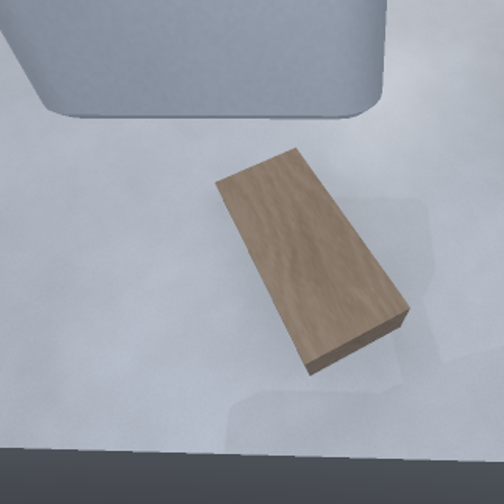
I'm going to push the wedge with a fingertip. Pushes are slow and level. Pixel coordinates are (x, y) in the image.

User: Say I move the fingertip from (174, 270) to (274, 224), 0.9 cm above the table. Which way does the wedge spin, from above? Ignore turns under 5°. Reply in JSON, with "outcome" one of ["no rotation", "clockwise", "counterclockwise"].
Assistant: {"outcome": "clockwise"}

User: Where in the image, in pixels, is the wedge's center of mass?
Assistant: (315, 269)

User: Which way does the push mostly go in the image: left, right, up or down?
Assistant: right
